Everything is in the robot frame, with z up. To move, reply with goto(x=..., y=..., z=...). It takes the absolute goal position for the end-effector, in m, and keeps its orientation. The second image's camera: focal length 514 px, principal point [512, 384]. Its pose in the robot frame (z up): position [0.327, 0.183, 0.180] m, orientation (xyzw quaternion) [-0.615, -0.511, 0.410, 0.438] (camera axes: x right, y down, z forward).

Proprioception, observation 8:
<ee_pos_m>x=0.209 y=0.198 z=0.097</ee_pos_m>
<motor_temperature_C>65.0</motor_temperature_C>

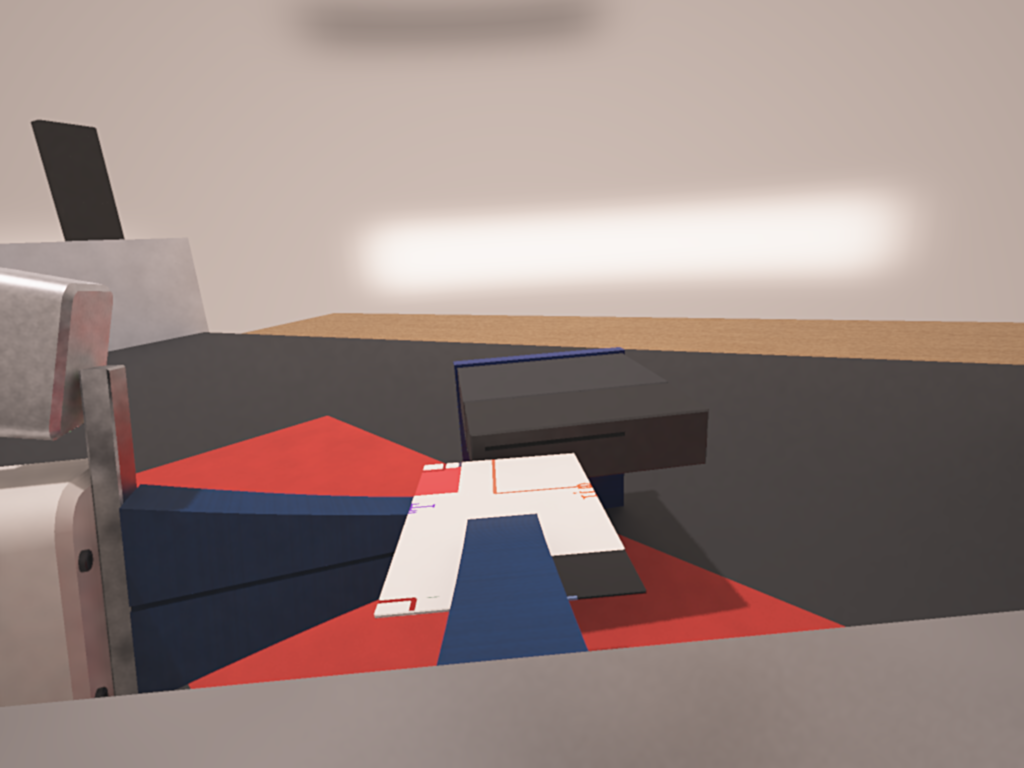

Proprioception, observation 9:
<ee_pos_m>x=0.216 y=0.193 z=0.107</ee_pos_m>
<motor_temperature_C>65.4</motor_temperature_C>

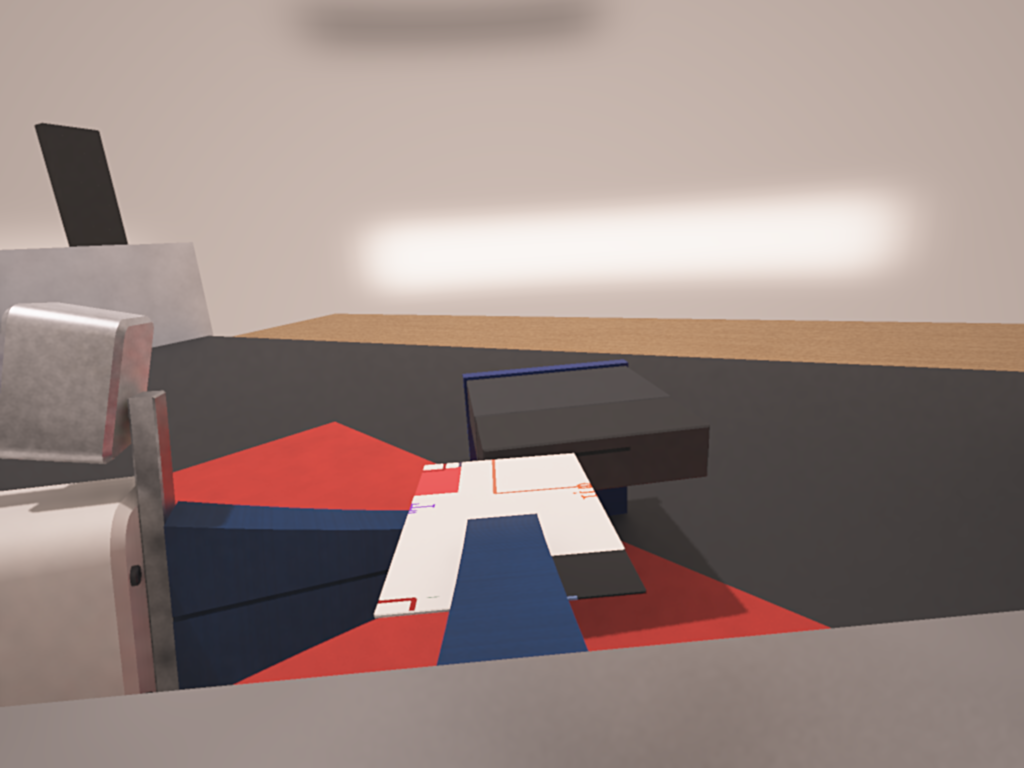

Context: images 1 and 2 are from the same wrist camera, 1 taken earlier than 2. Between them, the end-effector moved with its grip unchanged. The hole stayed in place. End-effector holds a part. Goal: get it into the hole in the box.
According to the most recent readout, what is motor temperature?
65.4 C
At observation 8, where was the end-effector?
x=0.209 y=0.198 z=0.097
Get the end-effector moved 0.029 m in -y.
goto(x=0.216, y=0.164, z=0.107)
